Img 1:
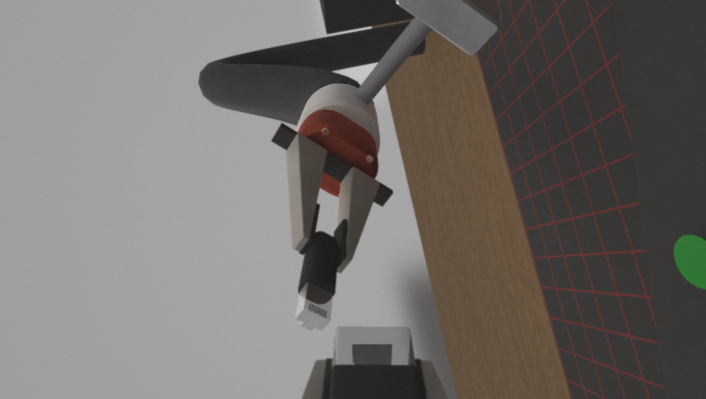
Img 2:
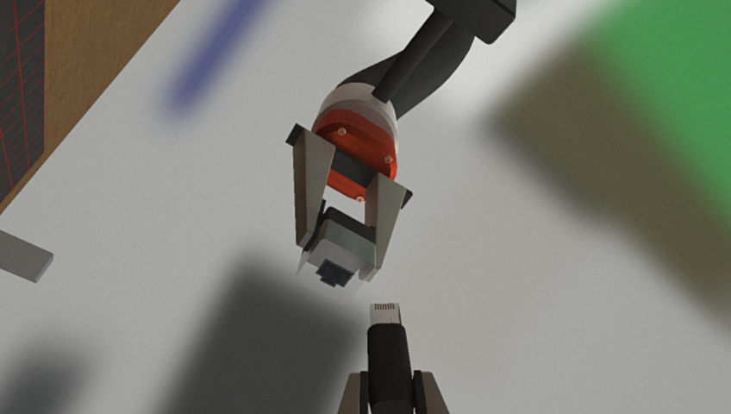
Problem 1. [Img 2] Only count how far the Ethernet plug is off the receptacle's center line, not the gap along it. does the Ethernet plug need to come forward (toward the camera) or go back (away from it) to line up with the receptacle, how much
forward, 7.3 mm

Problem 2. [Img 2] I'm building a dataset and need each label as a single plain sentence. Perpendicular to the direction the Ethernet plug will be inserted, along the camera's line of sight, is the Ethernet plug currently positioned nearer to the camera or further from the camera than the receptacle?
It is positioned further from the camera.

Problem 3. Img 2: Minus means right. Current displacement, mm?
-21.0 mm

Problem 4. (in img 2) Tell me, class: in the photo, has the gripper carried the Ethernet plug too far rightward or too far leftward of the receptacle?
It has carried it too far rightward.

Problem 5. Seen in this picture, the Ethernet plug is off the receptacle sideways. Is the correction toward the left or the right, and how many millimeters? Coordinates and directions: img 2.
Toward the left, 21.0 mm

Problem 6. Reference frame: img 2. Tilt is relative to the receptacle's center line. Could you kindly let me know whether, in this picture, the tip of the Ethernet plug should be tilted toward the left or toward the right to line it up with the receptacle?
The tip should be tilted toward the right.

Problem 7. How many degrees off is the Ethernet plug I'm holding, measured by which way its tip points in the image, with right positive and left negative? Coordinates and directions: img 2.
-2°

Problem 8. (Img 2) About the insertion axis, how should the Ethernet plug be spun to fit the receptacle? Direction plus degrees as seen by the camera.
CW 34°

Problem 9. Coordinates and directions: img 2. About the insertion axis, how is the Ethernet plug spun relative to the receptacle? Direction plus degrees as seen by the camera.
CCW 34°

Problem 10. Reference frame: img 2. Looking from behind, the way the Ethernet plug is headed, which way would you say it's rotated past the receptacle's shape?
Counterclockwise.

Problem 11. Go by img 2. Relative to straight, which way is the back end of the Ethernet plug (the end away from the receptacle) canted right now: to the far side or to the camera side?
Camera side
